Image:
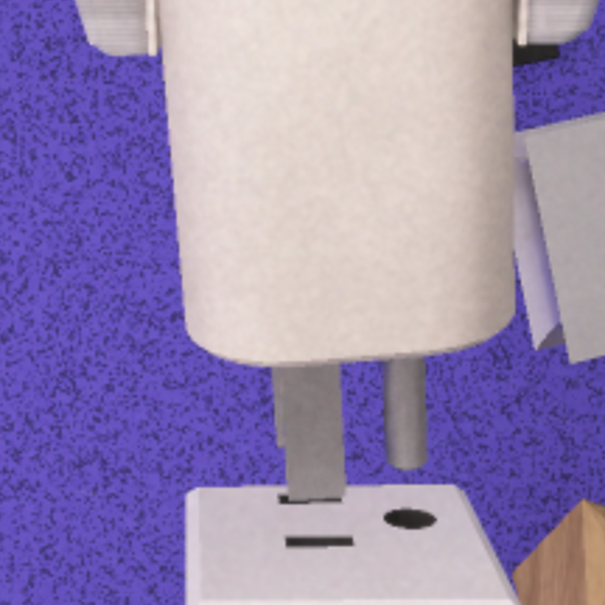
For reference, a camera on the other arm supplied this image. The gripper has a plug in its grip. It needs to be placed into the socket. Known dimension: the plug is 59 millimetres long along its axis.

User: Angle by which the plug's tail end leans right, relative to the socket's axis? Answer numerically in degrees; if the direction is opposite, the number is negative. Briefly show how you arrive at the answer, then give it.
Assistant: Tip at (355, 466)
50 mm back along its center line: (334, 34)
If it were straight, that would be at (356, 24)
The difference has a component of 21.5 px left
At about 9.64 px/mm, that's 21.5 / 9.64 = 2.2 mm
Its tail end leans asin(2.2 / 50) = 3° that way, so its tip points right
Answer: -3

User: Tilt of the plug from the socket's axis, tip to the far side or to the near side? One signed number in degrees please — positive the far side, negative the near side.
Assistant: 8

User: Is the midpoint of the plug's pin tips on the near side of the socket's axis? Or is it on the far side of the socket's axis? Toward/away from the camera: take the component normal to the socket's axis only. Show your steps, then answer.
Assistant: Tip at (355, 466), socket at (358, 519)
Gap along the axis ≈ 7.3 mm
Pushed straight in, it lands at (354, 527)
Its miss has a component of 8.0 px to the near side
Scale that way ≈ 3.4 px/mm
Offset = 8.0 / 3.4 = 2.4 mm
Answer: Near side

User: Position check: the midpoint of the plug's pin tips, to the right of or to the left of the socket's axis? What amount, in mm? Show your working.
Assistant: Tip at (355, 466), socket at (358, 519)
Gap along the axis ≈ 7.3 mm
Pushed straight in, it lands at (354, 527)
Its miss has a component of 3.9 px left
Scale that way ≈ 8.77 px/mm
Offset = 3.9 / 8.77 = 0.4 mm
Answer: Left, 0.4 mm

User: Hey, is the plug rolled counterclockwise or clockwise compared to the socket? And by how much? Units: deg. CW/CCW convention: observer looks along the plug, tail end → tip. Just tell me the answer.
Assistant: Counterclockwise, 2°

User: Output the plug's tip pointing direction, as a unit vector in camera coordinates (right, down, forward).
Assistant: [0.10, 0.94, 0.32]

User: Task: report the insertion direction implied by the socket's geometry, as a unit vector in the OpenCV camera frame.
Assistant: [0.03, 0.98, 0.20]

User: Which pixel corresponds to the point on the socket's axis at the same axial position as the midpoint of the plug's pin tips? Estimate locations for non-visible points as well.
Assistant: (359, 459)
